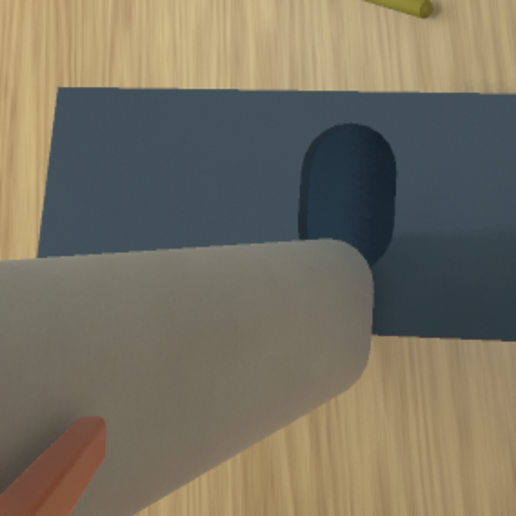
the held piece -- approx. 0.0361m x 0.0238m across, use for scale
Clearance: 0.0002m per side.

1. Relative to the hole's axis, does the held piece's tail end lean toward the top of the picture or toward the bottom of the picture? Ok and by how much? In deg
up, 2°
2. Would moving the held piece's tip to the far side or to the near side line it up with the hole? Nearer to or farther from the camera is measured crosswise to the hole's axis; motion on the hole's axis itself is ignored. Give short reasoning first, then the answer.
Tip at (323, 316), hole at (347, 197)
Gap along the axis ≈ 2.6 mm
Pushed straight in, it lands at (327, 315)
Its miss has a component of 39.7 px to the far side
Scale that way ≈ 4.05 px/mm
Offset = 39.7 / 4.05 = 9.8 mm
Answer: near side
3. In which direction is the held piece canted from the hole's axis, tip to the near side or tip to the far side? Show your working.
Tip at (323, 316)
50 mm back along its center line: (236, 344)
If it were straight, that would be at (248, 349)
The difference has a component of 11.0 px to the far side
At about 5.24 px/mm, that's 11.0 / 5.24 = 2.1 mm
Its tail end leans asin(2.1 / 50) = 2° that way, so its tip points to the near side
Answer: near side
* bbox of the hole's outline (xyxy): [297, 124, 396, 273]
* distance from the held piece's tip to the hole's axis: 28.1 mm
